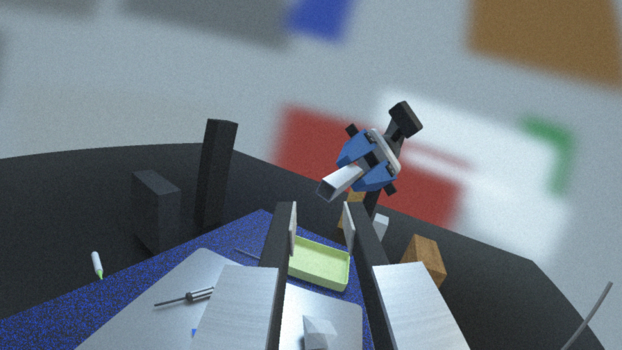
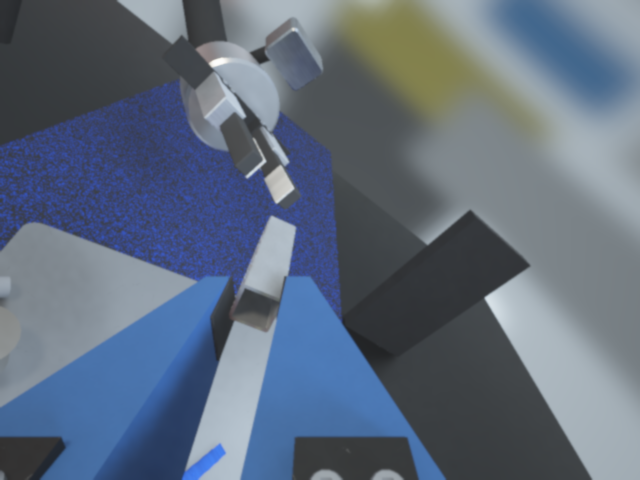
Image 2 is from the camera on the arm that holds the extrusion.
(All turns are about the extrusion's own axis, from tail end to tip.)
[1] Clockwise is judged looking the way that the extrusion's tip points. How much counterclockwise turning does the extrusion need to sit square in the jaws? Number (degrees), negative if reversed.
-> +26
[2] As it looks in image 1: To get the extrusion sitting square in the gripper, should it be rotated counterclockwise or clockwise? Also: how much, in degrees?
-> 26° clockwise
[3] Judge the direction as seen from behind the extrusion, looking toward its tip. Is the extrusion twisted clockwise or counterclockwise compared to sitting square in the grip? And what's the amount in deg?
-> 26° clockwise
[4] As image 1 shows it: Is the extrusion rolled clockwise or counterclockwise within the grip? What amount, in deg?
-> 26° counterclockwise
